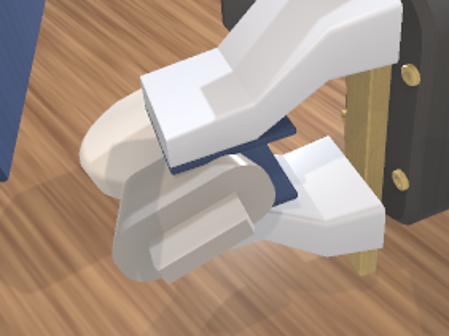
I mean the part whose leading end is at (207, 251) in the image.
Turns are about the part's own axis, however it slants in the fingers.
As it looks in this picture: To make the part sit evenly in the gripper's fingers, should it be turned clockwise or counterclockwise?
clockwise
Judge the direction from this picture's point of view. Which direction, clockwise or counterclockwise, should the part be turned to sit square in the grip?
clockwise
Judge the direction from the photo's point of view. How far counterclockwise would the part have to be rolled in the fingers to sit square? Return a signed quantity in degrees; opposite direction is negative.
-16.2
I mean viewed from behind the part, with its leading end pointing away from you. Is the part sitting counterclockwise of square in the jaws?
no
